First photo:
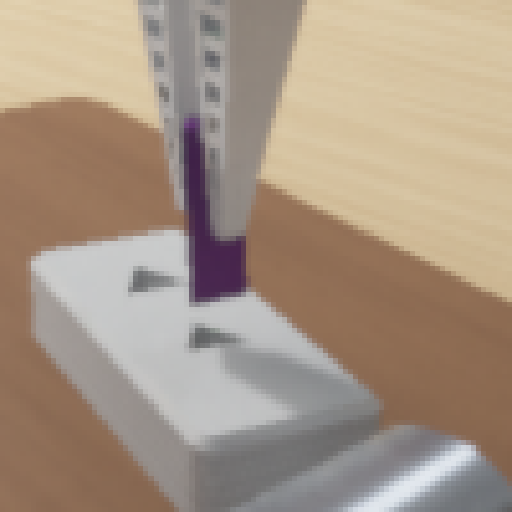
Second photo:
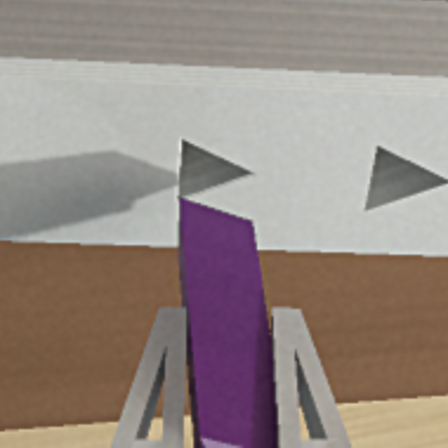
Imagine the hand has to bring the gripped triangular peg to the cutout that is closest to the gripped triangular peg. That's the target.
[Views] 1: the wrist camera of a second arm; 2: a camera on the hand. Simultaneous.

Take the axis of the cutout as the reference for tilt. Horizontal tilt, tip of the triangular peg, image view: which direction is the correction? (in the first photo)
Left
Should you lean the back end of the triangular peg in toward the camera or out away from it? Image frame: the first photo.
toward
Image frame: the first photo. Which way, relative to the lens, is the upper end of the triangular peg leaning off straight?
Away from the lens
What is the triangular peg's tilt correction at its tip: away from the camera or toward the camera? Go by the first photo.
The tip needs 5° away from the camera.
